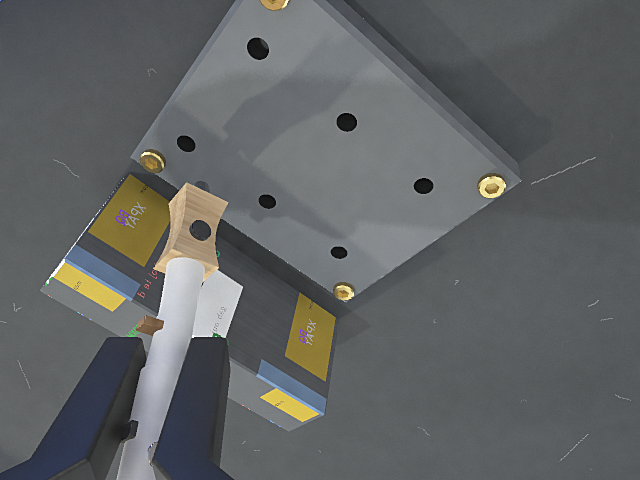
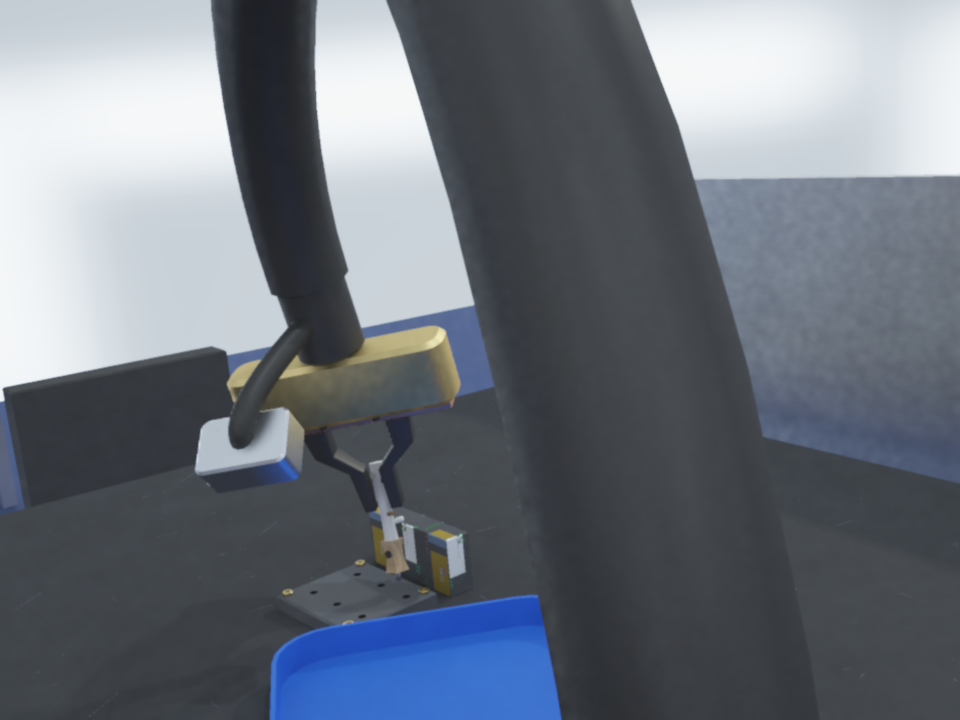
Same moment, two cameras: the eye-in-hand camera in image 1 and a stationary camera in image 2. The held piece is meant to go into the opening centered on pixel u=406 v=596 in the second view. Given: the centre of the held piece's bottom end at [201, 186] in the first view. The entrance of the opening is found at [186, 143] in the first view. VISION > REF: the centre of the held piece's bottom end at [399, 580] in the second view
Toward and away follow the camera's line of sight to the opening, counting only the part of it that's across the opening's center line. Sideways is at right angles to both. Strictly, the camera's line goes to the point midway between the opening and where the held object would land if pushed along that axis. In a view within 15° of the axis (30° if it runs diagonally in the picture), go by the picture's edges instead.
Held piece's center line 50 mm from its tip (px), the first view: [167, 363]
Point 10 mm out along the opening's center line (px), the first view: [173, 164]
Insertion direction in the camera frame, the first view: [0.14, -0.66, 0.74]
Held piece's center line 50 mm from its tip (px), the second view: [384, 503]
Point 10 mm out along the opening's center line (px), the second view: [404, 581]
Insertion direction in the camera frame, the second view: [0.09, 0.97, 0.22]
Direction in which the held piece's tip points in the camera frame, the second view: [0.19, 0.98, 0.01]
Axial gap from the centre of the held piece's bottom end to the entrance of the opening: 0.0077 m
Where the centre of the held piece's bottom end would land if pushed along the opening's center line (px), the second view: [400, 591]
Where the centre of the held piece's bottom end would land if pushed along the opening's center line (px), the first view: [210, 169]
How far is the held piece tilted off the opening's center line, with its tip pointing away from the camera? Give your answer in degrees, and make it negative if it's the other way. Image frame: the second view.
-12
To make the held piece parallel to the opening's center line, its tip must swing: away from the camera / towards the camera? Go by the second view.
Away
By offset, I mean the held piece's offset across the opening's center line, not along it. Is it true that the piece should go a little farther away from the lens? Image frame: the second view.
No
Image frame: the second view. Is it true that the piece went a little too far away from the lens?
Yes
